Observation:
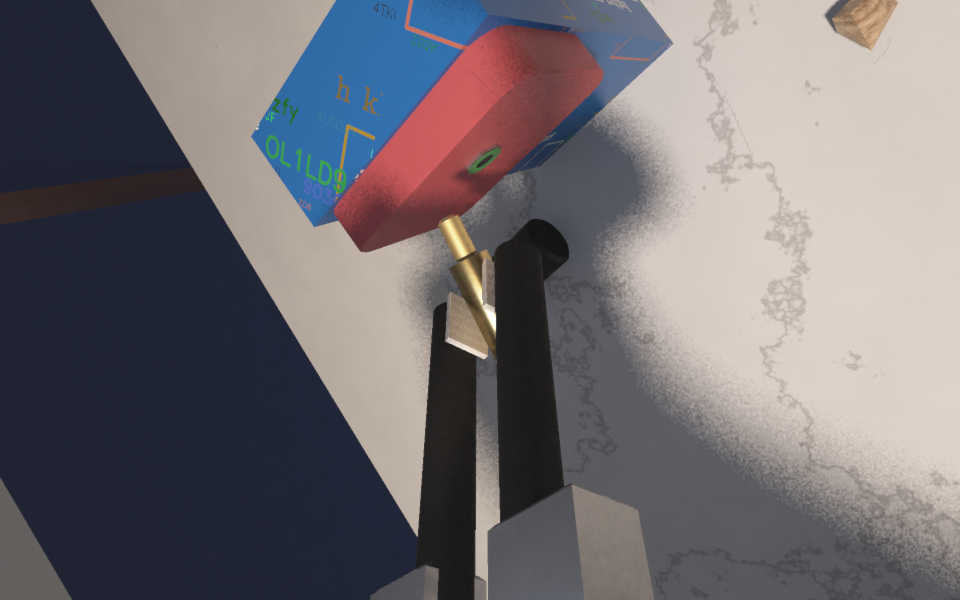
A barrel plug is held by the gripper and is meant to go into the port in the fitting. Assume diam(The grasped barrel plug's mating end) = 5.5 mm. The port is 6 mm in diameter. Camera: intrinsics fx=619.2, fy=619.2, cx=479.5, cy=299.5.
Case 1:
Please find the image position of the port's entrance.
(484, 161)
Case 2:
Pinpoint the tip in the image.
(446, 217)
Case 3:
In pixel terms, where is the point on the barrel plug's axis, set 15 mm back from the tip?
(475, 273)
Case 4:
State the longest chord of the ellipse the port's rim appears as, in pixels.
21 px
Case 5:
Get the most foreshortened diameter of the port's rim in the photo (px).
5 px
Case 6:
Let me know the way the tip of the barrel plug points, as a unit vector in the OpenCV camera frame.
[-0.45, -0.89, -0.04]
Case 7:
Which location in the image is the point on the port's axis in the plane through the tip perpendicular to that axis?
(513, 200)
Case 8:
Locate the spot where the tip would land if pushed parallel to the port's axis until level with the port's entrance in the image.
(411, 168)
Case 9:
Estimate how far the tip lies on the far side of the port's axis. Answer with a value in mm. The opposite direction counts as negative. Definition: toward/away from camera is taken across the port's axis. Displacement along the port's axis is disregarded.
-35.9
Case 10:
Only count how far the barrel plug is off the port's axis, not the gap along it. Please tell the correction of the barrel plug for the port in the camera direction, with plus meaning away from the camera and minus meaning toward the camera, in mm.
+35.9 mm
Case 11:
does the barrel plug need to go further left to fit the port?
no
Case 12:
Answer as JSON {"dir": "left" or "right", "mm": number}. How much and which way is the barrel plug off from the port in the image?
{"dir": "left", "mm": 16.6}
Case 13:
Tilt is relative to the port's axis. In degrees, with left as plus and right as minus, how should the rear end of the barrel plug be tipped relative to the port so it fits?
-9°
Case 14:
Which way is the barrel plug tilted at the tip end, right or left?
Right
